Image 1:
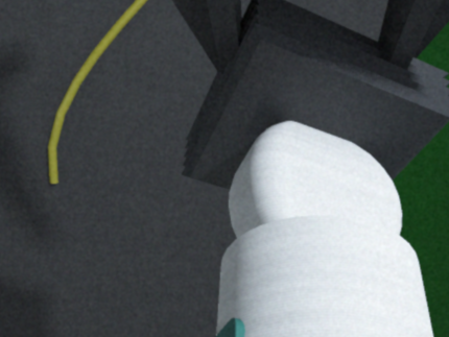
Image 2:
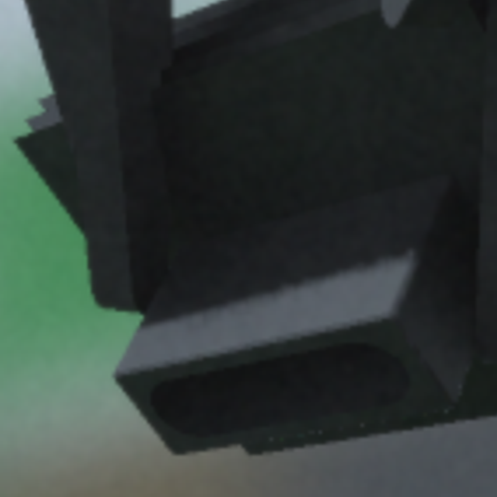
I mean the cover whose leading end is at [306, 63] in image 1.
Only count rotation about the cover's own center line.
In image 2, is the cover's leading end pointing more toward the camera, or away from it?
toward

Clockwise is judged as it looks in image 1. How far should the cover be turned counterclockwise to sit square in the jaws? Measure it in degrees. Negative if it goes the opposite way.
25

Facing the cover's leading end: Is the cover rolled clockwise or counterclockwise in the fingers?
counterclockwise

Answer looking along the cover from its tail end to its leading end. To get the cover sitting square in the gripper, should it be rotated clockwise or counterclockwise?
counterclockwise
